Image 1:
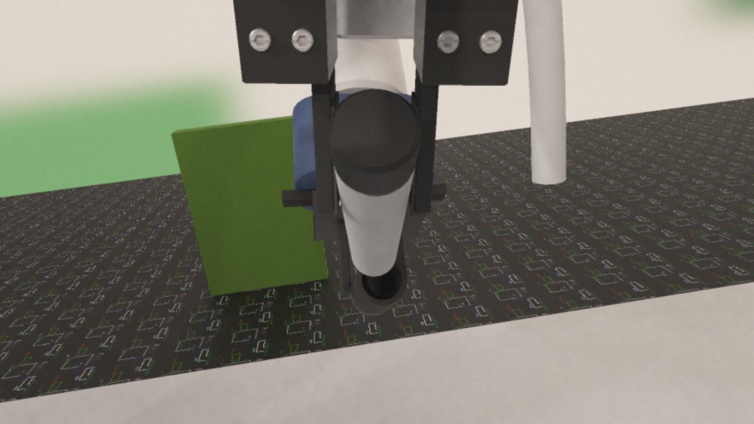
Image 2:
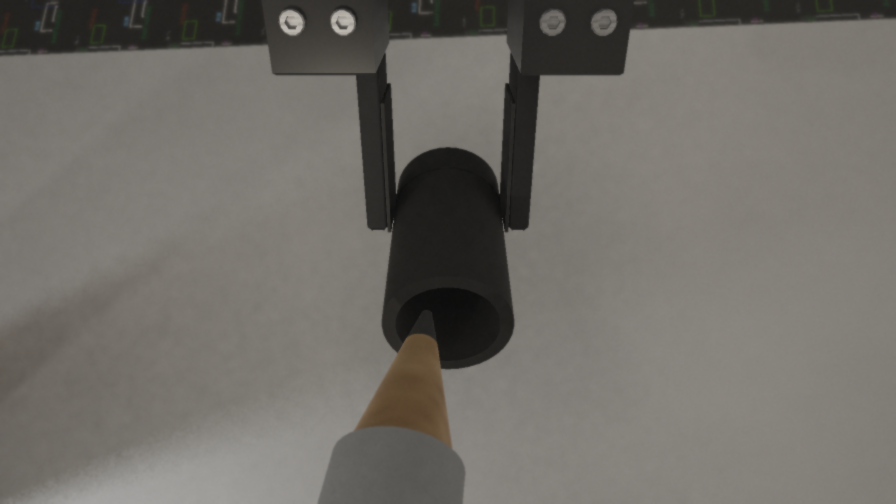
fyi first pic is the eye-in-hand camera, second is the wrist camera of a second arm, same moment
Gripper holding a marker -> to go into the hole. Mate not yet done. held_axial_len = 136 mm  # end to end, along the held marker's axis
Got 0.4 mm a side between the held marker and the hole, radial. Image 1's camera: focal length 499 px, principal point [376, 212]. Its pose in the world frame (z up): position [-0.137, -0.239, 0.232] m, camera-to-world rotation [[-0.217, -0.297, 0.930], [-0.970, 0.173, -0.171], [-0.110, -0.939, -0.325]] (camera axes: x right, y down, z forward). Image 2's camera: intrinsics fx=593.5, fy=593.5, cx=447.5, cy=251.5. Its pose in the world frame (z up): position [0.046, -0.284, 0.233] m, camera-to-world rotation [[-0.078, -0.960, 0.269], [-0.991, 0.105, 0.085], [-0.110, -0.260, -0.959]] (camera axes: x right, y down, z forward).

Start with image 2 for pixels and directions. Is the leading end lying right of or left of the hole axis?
Left
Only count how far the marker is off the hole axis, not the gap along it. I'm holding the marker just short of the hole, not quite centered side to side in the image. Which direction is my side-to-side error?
Leftward.
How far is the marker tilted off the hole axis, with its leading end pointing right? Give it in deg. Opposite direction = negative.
6.1
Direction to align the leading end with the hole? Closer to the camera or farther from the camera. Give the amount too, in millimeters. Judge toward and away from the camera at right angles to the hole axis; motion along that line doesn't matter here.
Farther, 5.0 mm
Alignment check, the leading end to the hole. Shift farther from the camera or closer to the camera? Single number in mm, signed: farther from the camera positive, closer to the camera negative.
5.0
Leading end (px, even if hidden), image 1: [373, 267]
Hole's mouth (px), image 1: [381, 279]
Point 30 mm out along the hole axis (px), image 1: [391, 265]
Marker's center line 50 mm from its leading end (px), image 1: [374, 240]
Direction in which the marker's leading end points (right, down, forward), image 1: [-0.01, 0.30, 0.96]
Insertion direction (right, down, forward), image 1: [-0.11, 0.30, 0.95]
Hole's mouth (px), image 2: [447, 326]
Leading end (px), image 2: [426, 313]
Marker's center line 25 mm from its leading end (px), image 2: [402, 446]
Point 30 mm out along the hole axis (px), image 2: [447, 488]
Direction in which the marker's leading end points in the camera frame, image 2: [0.11, -0.63, 0.77]
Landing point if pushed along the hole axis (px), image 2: [427, 305]
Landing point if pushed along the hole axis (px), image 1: [373, 268]
